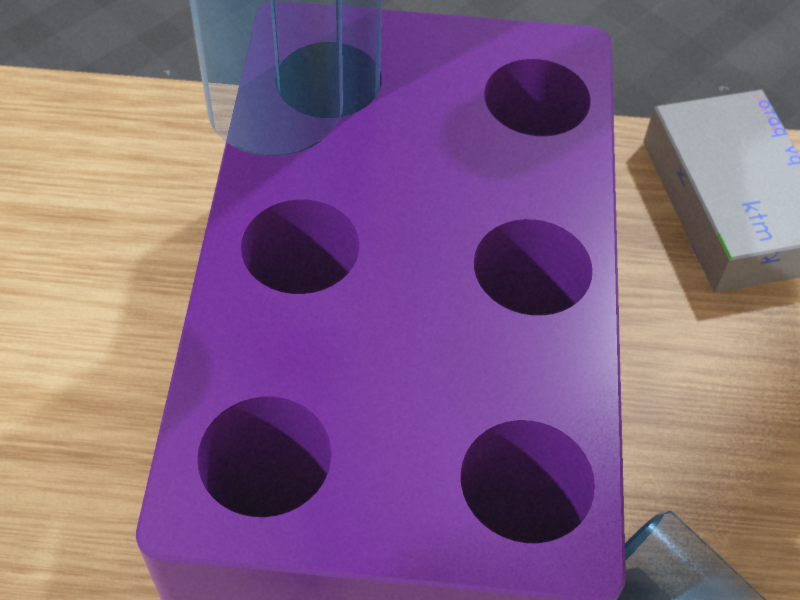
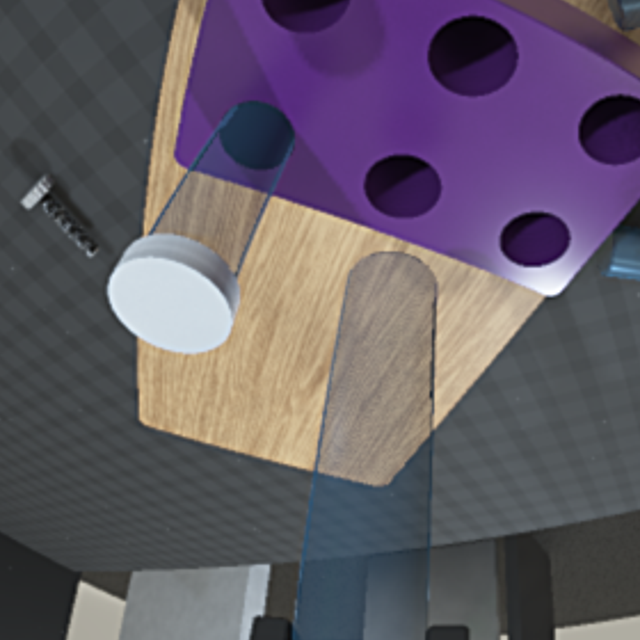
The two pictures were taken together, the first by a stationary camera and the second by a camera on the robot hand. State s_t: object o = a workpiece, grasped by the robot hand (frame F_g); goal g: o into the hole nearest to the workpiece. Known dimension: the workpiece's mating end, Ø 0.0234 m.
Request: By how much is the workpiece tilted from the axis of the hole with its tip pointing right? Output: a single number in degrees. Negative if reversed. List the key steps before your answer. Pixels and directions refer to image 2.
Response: Tip at (392, 283)
50 mm back along its center line: (374, 454)
If it were straight, that would be at (374, 454)
The difference has a component of 0.0 px right
At about 4.95 px/mm, that's 0.0 / 4.95 = 0.0 mm
Its tail end leans asin(0.0 / 50) = 0° that way
Answer: 0
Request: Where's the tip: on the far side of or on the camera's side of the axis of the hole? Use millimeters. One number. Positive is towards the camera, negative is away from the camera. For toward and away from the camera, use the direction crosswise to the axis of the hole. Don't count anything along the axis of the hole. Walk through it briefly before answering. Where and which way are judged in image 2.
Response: Image 2: tip at (392, 283), hole at (402, 187)
Image 1: tip at (275, 108), hole at (300, 245)
Let g be the gap along the axis, d the offset away from image 2's camera, and s the offset to the right in image 2
s ≈ 0.6 mm
In image 2 it looks 24.7 mm out along the axis: 0.55 g + 0.83 d = 24.7
In image 1 it looks -2.7 mm across the axis (right is positive): -1.0 d + 0.1 s = -2.7
Solving: g = 40.7 mm, d = 2.8 mm
Answer: -2.8
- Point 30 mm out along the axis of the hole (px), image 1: (293, 146)
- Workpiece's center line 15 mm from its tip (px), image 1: (269, 43)
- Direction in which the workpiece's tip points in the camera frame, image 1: [-0.02, 0.56, 0.83]
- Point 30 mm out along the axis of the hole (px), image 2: (394, 248)
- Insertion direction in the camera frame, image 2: [0.00, -0.78, 0.63]
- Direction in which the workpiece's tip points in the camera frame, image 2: [0.00, -0.78, 0.63]
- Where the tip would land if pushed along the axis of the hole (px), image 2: (403, 195)
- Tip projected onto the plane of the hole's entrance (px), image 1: (287, 249)
